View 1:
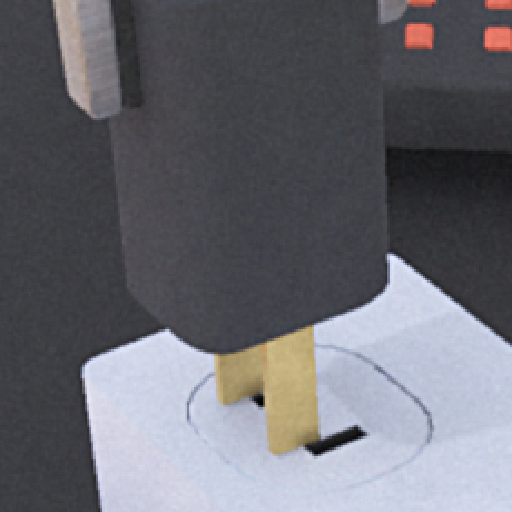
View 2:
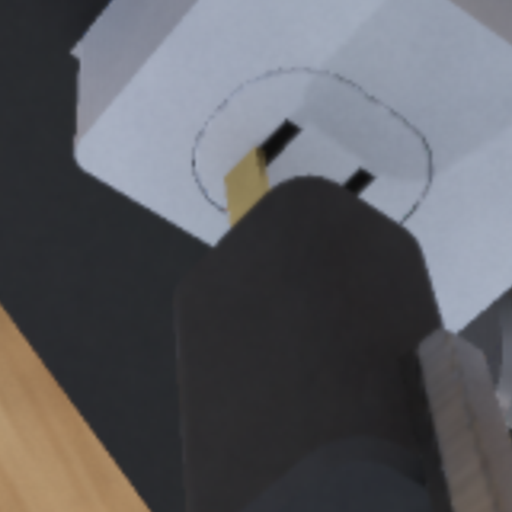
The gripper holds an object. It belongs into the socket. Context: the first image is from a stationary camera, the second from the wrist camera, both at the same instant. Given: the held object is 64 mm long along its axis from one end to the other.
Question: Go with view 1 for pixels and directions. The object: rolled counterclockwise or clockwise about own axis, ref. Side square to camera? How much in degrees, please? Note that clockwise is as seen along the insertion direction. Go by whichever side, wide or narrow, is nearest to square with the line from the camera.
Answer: counterclockwise, 27 deg
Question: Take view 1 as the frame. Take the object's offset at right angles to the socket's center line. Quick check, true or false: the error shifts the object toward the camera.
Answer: True
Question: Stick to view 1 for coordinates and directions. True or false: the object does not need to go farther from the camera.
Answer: False
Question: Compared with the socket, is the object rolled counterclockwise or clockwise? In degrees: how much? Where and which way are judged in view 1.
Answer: clockwise, 1 deg
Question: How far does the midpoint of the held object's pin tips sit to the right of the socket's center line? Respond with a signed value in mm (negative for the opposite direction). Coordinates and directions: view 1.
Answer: -5
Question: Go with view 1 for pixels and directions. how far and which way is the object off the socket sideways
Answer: 5 mm left
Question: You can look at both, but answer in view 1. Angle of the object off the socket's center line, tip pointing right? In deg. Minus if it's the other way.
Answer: -1
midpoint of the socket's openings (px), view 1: (308, 416)
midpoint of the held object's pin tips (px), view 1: (268, 421)
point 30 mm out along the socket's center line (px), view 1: (291, 200)
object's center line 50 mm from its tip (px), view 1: (240, 47)
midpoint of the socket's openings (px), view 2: (312, 168)
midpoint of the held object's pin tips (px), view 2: (280, 186)
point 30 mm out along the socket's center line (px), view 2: (339, 315)
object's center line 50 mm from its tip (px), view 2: (326, 456)
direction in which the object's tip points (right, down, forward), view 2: [0.00, -0.62, 0.78]
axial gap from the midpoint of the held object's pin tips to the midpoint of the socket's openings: 0 mm
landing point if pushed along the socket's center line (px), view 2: (280, 185)
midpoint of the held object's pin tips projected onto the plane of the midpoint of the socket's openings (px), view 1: (268, 423)
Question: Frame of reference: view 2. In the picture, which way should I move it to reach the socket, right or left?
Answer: right
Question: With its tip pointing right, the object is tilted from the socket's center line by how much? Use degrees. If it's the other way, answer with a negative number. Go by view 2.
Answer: -1
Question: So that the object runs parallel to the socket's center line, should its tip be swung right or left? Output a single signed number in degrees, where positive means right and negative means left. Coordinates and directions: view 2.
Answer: 1
